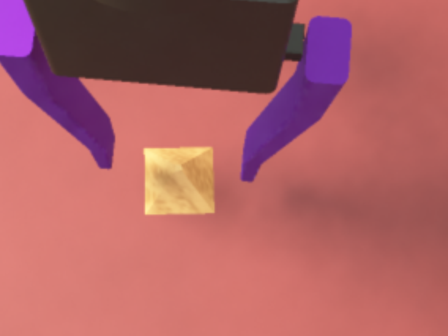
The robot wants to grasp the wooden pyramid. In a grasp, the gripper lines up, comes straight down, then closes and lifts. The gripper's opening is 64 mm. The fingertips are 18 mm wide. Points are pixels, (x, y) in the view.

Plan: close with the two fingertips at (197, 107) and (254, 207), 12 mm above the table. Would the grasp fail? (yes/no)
yes
